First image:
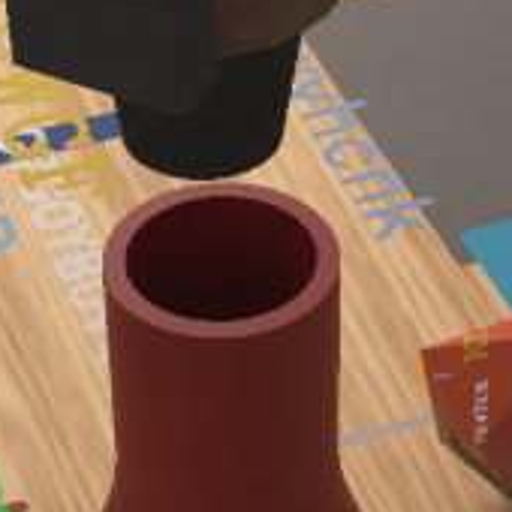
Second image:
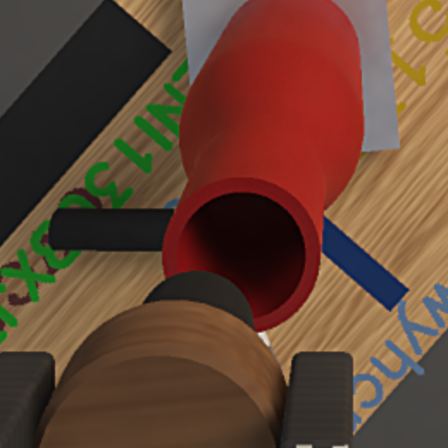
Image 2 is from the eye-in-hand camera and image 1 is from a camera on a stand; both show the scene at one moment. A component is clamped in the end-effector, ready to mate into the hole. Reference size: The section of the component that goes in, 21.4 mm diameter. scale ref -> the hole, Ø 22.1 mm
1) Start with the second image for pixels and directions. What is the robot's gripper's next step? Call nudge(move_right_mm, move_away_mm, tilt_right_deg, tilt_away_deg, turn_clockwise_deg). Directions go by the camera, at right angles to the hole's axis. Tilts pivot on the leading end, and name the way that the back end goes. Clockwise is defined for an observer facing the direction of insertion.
nudge(4.1, -1.9, -1, 0, 0)
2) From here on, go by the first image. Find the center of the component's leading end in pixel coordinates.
[202, 130]
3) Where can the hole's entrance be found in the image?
[221, 256]
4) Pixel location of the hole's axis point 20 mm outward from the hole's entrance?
[216, 116]
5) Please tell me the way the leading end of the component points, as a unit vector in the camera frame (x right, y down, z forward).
[-0.01, 0.81, 0.59]
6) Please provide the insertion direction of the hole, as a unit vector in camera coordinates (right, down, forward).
[0.01, 0.80, 0.60]
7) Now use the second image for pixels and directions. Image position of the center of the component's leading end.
[195, 328]
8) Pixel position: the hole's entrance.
[241, 256]
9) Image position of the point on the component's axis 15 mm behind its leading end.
[179, 391]
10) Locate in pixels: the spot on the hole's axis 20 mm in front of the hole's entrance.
[226, 318]
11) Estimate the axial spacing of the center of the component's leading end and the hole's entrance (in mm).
21.3
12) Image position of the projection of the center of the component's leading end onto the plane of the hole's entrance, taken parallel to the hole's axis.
[215, 260]
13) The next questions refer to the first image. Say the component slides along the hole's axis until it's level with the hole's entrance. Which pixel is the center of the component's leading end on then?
[208, 281]
